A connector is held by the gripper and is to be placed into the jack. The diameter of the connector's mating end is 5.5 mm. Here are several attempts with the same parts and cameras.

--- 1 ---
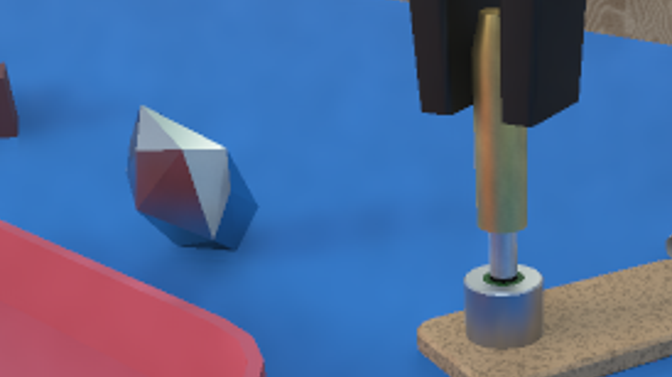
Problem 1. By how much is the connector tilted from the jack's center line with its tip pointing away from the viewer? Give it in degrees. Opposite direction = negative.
0

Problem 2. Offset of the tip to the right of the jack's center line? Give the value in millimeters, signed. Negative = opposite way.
0.0

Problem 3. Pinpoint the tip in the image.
(503,277)

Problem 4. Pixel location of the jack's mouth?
(503,277)

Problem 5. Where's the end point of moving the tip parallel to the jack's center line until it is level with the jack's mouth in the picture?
(503,277)

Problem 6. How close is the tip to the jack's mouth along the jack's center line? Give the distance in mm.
0.1 mm

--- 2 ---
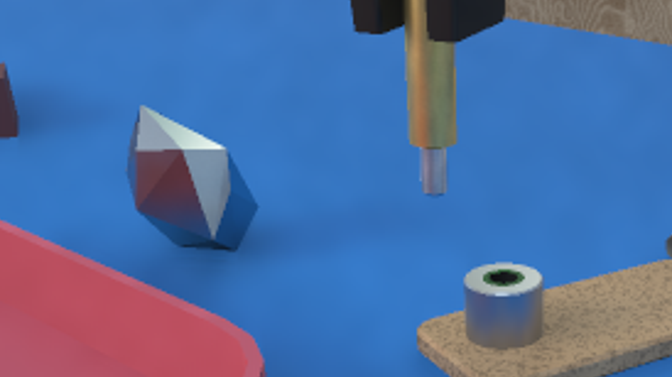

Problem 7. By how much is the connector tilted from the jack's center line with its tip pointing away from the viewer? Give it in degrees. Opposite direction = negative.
-2

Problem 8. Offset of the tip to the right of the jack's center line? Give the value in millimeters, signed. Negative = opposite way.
-13.4

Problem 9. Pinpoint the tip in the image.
(434,194)

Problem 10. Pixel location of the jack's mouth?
(503,277)

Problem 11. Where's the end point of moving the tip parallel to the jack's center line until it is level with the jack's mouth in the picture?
(437,237)

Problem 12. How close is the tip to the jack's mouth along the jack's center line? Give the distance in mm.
9.6 mm

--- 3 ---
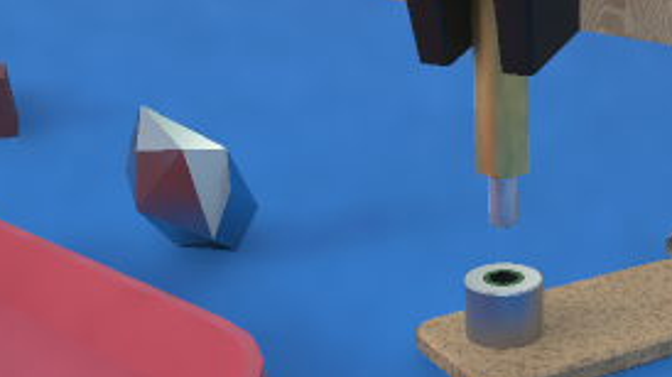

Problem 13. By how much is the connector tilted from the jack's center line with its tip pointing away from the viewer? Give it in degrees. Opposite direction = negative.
0

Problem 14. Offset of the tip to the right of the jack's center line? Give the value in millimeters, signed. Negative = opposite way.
0.1

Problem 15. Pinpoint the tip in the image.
(503,225)

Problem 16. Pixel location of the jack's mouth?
(503,277)

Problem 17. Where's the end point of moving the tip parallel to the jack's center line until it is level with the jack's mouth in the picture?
(504,277)

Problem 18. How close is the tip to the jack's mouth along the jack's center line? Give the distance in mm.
11.0 mm

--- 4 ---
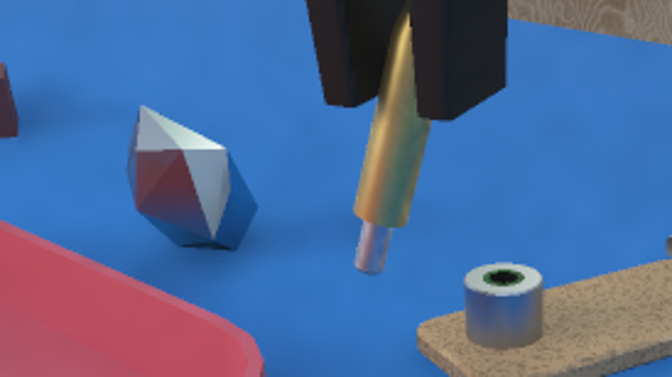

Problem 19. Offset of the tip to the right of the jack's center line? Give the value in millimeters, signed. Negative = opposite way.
-25.9

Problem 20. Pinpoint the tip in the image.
(367,270)

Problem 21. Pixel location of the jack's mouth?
(503,277)

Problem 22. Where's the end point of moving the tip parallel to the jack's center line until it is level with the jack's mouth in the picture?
(370,306)

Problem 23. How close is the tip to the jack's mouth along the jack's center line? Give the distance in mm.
7.2 mm

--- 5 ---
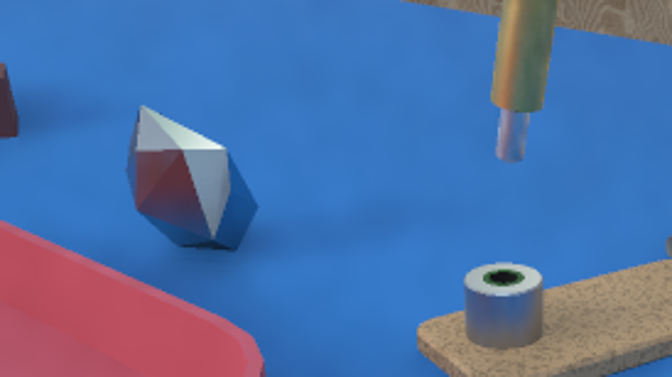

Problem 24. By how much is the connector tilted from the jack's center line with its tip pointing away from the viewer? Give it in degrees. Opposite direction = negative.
4

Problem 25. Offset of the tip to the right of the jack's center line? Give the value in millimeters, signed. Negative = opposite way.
1.5

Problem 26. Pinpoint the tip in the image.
(508,159)

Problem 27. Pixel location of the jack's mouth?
(503,277)

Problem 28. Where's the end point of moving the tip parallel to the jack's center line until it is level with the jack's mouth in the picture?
(510,273)

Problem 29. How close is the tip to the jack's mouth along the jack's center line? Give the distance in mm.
23.3 mm

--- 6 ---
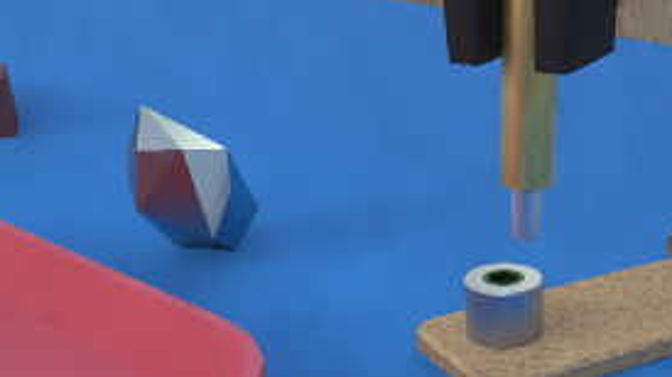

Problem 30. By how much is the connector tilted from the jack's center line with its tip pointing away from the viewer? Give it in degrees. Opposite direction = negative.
1

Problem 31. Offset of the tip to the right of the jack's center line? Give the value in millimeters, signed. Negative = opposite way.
4.3

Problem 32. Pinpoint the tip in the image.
(525,237)

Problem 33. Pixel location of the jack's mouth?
(503,277)

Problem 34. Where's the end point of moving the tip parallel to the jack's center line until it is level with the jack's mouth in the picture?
(525,287)

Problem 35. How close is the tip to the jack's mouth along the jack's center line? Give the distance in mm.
10.2 mm

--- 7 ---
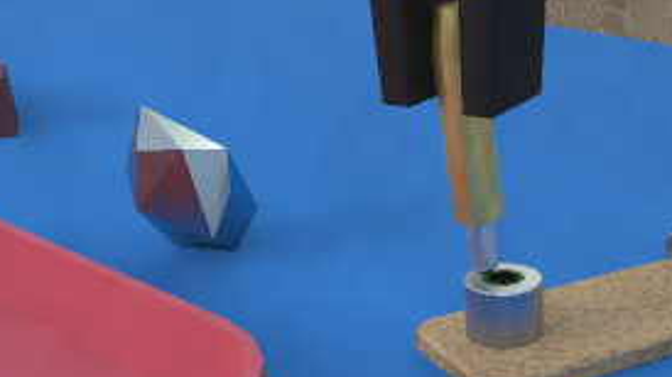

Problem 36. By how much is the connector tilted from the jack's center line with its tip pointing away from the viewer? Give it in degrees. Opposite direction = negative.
-3

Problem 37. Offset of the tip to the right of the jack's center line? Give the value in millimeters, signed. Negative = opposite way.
-3.6

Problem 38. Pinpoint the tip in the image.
(485,270)

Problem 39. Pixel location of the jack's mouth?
(503,277)

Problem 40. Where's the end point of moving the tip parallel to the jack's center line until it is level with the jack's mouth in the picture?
(485,274)

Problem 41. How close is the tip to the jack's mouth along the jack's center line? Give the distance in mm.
0.9 mm

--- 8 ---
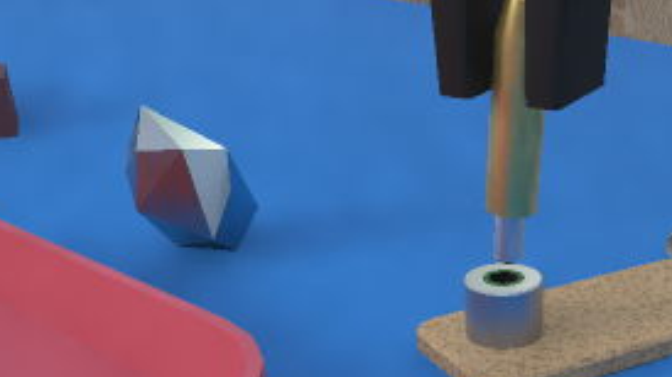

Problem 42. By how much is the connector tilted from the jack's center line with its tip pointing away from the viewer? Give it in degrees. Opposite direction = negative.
6

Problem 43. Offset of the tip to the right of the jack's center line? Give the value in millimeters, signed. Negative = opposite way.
0.8

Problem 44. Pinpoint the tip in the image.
(507,259)

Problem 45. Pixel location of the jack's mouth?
(503,277)

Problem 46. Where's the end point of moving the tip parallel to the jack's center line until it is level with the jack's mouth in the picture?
(507,281)

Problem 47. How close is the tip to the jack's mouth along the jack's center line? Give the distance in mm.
4.6 mm
